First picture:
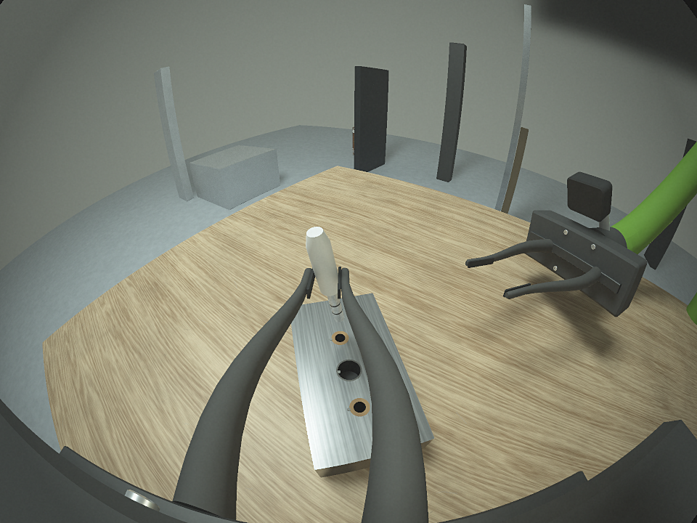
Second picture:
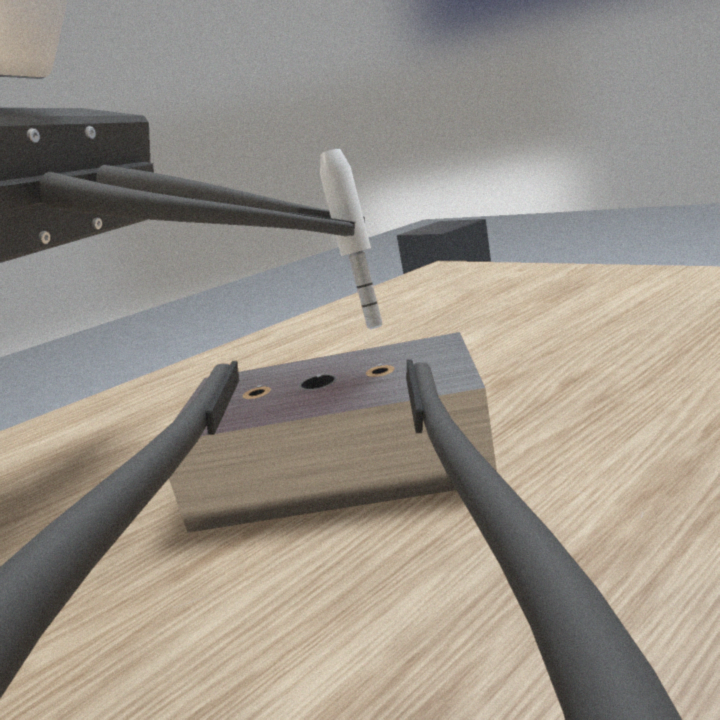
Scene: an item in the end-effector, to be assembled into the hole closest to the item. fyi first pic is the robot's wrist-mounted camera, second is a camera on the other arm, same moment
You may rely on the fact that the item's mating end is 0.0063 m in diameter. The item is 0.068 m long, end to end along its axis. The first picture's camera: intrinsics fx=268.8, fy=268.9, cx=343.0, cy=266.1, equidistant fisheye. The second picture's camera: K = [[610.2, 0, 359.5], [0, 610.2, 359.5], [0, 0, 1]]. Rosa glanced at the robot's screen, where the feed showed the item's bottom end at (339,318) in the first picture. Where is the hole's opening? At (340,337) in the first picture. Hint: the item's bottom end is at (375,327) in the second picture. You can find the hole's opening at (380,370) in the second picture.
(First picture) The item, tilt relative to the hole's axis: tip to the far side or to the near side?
Far side
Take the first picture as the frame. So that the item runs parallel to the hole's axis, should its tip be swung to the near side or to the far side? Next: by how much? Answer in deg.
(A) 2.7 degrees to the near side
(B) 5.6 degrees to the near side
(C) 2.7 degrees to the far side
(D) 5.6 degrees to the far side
B
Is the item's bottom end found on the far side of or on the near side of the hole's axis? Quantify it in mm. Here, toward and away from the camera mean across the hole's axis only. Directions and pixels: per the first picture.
1.6 mm to the far side
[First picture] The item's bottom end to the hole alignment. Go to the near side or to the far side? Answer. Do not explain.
Near side
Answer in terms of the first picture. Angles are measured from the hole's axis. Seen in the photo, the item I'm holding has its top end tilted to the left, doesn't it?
Yes
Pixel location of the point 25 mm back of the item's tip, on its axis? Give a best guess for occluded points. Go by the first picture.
(332,293)
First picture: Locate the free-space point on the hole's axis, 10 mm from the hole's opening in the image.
(339,328)
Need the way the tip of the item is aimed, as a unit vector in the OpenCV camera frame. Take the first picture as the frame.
[0.15, 0.70, 0.69]
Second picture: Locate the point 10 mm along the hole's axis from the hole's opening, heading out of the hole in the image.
(375,347)
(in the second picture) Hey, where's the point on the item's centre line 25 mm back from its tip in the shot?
(359,264)
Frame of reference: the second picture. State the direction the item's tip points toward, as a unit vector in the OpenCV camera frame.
[0.25, 0.95, 0.16]
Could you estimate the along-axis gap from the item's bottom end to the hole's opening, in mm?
18.1
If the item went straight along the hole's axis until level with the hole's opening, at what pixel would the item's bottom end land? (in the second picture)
(383,370)
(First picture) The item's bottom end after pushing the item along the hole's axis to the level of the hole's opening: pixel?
(340,336)
